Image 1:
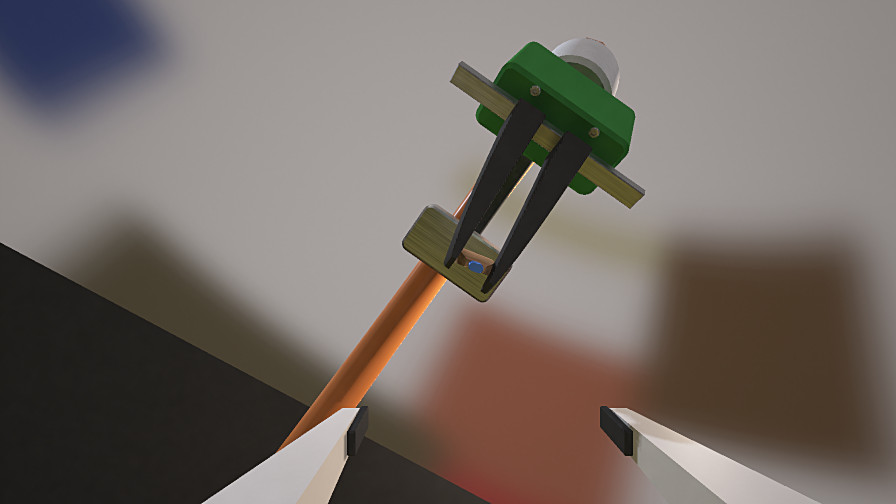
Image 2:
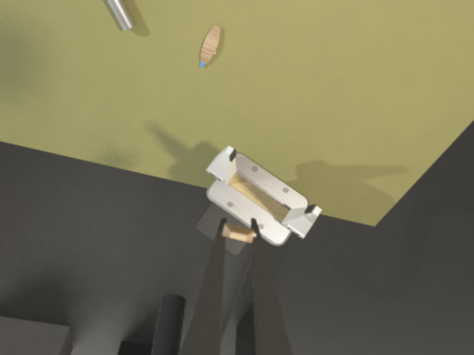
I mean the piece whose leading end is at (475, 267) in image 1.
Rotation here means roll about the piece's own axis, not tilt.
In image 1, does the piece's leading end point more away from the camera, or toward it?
Toward
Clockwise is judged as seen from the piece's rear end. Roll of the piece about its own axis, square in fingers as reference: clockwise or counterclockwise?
Clockwise
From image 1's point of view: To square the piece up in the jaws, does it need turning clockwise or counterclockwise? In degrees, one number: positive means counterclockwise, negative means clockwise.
-13.3
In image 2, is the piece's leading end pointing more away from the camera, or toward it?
Away
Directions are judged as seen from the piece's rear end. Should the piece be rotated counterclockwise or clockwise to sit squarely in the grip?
Counterclockwise
